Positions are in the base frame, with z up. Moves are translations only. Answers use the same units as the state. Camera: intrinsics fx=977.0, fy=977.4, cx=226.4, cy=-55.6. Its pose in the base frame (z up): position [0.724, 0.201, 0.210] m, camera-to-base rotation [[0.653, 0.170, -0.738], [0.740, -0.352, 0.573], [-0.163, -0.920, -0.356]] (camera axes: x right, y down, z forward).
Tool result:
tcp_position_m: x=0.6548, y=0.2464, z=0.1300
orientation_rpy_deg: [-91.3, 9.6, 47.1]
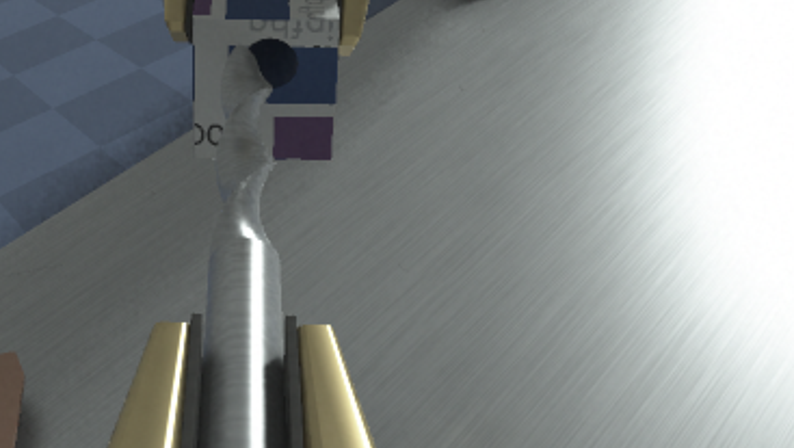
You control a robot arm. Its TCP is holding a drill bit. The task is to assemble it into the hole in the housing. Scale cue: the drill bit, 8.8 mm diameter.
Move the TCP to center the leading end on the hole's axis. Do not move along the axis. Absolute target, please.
x=0.6576, y=0.2494, z=0.1295
